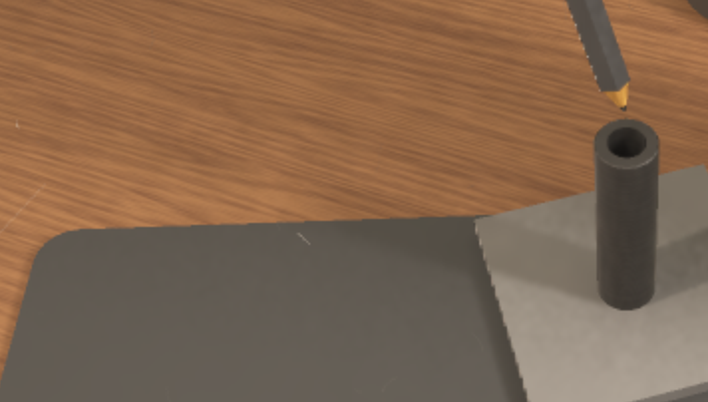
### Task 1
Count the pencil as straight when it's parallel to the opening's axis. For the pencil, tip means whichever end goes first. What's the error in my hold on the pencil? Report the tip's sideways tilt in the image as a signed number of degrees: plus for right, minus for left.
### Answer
14°
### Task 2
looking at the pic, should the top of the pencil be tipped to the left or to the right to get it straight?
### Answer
right
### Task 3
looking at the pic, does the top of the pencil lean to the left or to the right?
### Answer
left
